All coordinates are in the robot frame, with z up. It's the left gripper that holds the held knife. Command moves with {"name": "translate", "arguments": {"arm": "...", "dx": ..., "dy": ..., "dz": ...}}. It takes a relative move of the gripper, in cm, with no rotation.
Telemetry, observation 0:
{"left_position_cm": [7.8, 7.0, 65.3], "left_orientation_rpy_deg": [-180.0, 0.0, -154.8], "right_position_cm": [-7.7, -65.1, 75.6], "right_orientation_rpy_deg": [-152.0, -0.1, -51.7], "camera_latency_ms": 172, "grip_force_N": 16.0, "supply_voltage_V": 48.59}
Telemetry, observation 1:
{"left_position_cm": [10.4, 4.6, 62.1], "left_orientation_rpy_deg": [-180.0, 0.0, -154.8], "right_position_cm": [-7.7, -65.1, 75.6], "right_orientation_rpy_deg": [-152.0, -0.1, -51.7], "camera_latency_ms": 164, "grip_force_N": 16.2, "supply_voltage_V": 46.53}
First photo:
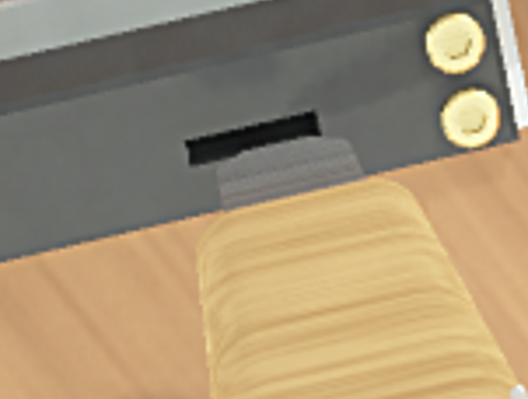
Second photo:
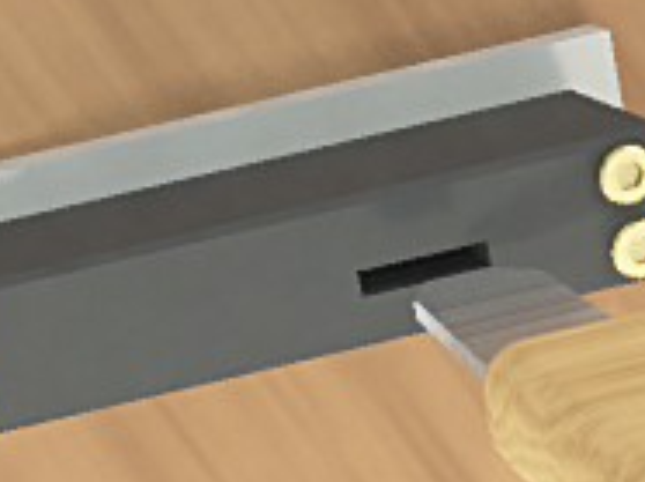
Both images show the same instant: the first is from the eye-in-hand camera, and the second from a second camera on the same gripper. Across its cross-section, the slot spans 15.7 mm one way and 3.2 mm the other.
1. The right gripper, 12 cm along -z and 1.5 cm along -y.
{"name": "translate", "arguments": {"arm": "right", "dx": 0.0, "dy": -1.5, "dz": -12.0}}
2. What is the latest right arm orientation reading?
[-152.0, -0.1, -51.7]
